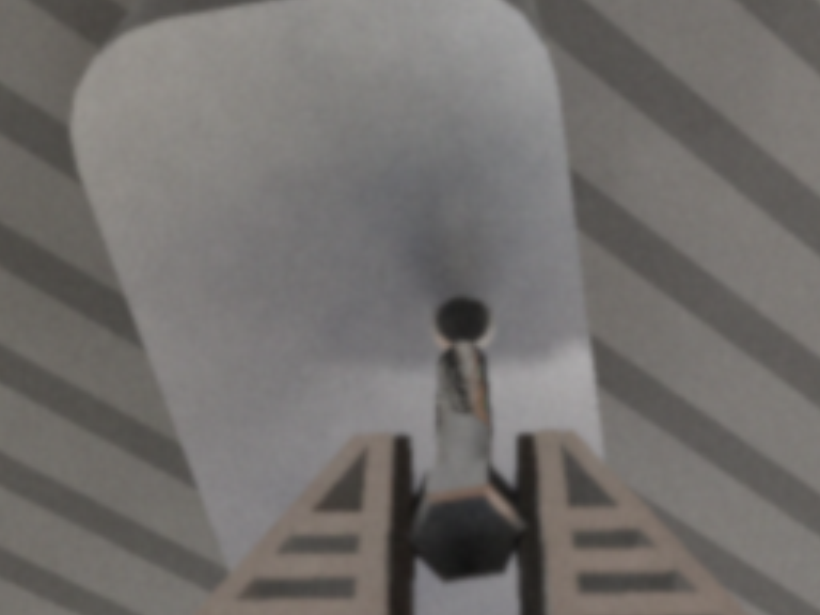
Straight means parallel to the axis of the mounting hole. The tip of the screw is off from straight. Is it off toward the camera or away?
away
